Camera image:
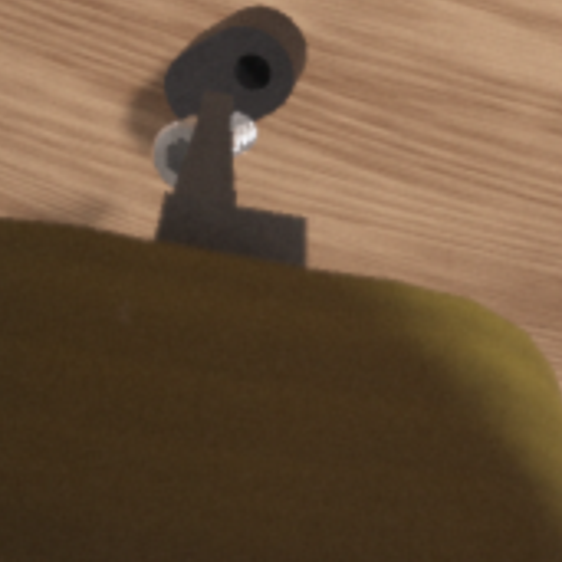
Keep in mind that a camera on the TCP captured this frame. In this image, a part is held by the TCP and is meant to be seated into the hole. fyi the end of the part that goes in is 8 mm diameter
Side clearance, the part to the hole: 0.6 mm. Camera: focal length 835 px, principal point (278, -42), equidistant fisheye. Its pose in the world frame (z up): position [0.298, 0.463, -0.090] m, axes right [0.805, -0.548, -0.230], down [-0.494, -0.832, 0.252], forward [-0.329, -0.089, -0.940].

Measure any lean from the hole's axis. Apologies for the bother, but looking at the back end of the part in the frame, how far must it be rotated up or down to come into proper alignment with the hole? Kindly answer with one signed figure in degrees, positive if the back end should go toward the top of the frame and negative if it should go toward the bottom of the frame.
-16°
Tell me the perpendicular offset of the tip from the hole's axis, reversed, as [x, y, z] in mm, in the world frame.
[-4.0, 3.2, 0.0]
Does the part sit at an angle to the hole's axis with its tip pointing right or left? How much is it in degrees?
5° right
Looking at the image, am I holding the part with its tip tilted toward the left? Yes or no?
No
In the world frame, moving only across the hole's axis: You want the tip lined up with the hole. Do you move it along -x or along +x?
-x
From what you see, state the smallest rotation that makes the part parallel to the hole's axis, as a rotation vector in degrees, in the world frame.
[16, -5, 0]
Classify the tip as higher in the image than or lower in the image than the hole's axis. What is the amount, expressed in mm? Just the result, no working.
0 mm
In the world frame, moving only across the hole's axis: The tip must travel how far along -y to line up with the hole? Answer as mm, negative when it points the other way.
-3
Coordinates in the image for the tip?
(239, 132)
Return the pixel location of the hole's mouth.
(252, 72)
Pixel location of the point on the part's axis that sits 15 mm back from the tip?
(210, 145)
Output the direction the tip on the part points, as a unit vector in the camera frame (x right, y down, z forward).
[0.31, 0.03, 0.95]
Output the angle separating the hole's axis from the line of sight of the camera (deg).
27
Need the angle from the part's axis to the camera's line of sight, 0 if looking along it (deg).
23
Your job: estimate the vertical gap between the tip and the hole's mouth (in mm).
30
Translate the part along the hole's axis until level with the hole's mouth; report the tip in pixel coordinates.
(274, 75)
